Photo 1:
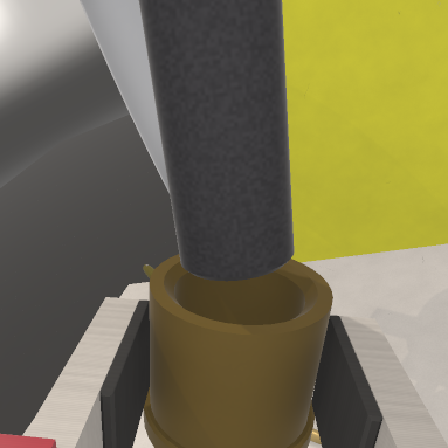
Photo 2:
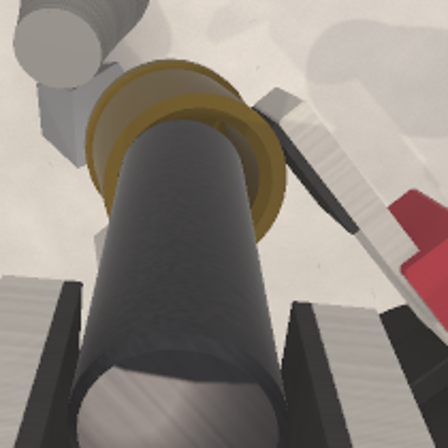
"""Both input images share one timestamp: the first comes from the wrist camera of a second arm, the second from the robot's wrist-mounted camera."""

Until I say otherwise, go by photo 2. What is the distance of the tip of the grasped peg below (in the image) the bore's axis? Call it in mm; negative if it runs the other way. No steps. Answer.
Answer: -3
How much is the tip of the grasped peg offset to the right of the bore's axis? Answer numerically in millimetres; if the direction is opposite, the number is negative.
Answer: -3
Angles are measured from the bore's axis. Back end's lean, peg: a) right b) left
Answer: b
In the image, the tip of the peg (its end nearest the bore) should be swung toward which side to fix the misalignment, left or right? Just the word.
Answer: left
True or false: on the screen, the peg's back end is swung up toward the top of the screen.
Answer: False
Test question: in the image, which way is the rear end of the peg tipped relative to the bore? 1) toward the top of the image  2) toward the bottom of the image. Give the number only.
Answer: 2
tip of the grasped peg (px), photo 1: x=237, y=259
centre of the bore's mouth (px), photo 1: x=240, y=282
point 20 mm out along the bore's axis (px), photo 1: x=250, y=181
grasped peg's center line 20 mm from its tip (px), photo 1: x=226, y=157
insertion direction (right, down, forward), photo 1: [-0.04, 0.88, 0.46]
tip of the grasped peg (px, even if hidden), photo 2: x=181, y=176
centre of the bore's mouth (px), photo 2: x=195, y=185
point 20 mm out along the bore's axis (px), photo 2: x=218, y=220
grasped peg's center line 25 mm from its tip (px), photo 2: x=180, y=232
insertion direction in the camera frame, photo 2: [-0.08, -0.34, 0.94]
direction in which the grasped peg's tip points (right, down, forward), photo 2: [0.09, -0.41, 0.91]
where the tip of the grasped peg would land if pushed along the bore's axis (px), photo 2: x=178, y=172
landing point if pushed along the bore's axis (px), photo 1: x=235, y=273
